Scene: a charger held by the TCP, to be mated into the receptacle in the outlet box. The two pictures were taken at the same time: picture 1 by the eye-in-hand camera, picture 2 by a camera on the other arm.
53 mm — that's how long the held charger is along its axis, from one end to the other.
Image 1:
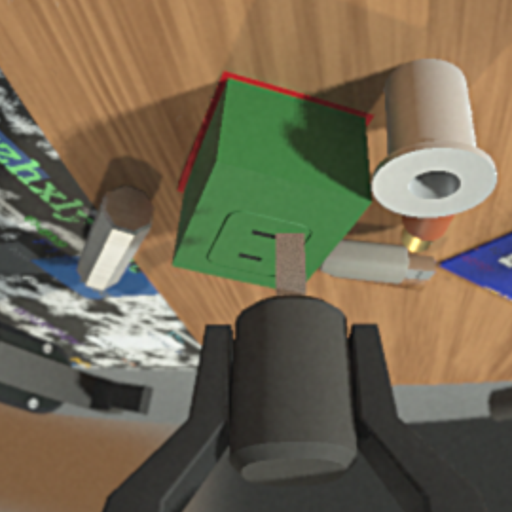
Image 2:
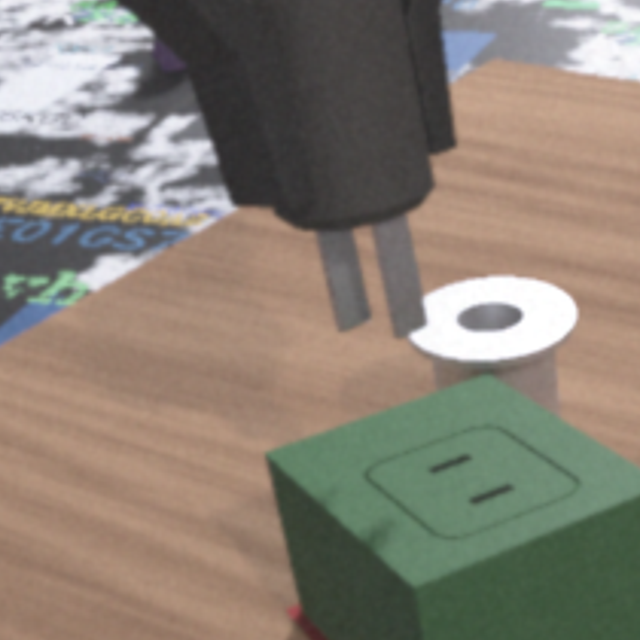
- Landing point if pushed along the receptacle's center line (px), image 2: x=400, y=422
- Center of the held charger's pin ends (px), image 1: x=289, y=251
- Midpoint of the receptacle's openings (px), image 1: x=256, y=246
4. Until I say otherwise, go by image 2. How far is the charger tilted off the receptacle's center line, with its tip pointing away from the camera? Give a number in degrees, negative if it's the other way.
-6
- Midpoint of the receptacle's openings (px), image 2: x=470, y=478
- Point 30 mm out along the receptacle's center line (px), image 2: x=439, y=288
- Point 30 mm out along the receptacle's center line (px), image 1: x=249, y=344
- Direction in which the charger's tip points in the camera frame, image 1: [0.00, -0.67, 0.75]
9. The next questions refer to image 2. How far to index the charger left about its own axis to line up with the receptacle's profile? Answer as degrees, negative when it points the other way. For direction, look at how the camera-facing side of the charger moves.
20
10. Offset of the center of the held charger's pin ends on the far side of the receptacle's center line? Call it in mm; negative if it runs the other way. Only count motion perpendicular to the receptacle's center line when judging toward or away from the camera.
23
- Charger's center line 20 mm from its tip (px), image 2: x=356, y=203
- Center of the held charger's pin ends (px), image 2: x=383, y=330
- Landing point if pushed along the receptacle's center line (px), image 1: x=291, y=197
